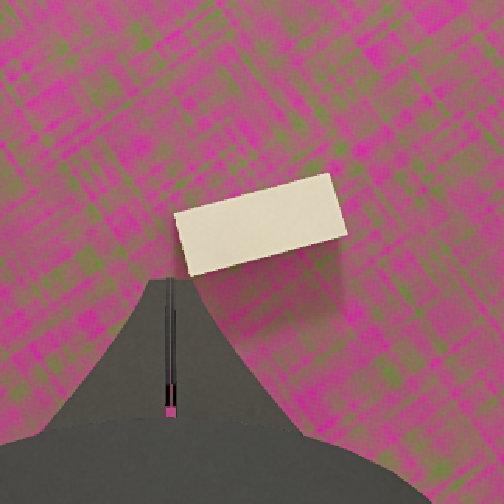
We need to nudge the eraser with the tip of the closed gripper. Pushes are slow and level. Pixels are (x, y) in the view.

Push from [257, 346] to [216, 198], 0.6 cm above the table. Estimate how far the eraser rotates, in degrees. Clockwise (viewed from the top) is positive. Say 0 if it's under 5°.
44
